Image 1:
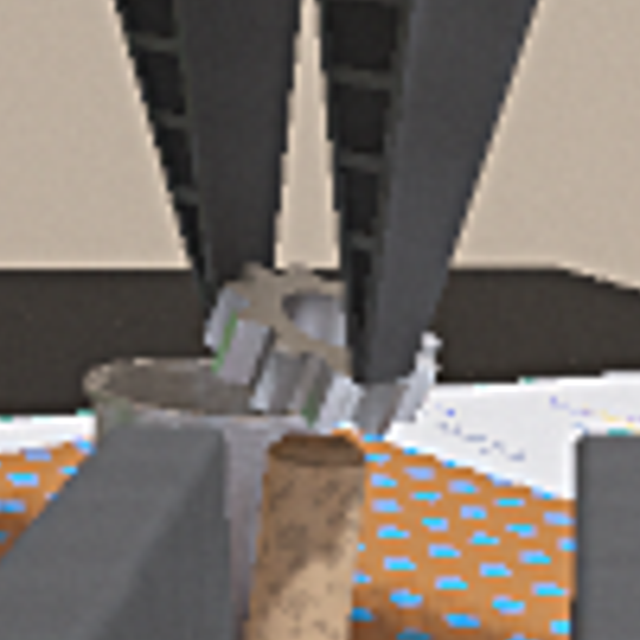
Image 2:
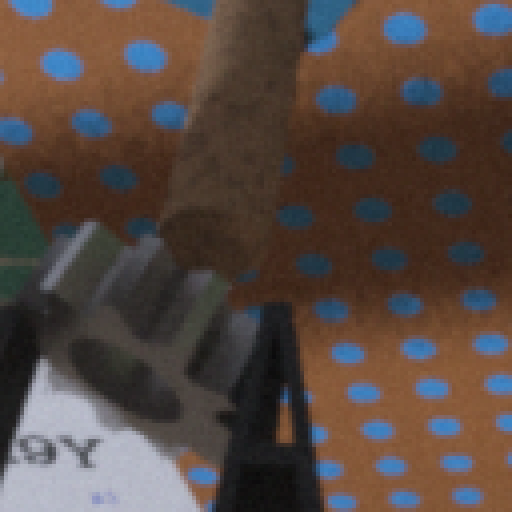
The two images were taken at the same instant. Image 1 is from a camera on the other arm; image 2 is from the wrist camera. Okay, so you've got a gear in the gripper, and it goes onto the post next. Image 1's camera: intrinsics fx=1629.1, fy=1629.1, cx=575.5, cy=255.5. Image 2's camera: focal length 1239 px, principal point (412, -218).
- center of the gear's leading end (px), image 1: (313, 374)
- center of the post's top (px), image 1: (319, 441)
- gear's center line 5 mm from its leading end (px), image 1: (326, 340)
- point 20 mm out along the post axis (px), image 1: (336, 288)
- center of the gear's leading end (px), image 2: (166, 312)
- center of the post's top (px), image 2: (209, 256)
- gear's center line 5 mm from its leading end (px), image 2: (140, 354)
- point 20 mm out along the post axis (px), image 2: (173, 431)
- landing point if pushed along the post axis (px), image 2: (184, 233)
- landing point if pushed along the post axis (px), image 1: (304, 449)
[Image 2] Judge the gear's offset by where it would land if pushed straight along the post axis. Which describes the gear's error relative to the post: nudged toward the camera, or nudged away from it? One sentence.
It's nudged toward the camera.
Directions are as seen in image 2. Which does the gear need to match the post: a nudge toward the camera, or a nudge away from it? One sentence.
It needs a nudge away from the camera.
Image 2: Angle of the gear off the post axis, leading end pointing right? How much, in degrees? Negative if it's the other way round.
19
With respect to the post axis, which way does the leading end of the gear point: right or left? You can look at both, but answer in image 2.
right
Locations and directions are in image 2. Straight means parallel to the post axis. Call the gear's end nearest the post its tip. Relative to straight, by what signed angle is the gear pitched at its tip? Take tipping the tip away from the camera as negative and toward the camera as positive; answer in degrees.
+7°
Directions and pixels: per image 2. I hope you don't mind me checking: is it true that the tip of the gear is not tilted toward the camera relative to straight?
No
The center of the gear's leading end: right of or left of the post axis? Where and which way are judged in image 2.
left
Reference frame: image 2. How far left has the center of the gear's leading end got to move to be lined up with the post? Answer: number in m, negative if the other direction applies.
-0.0033
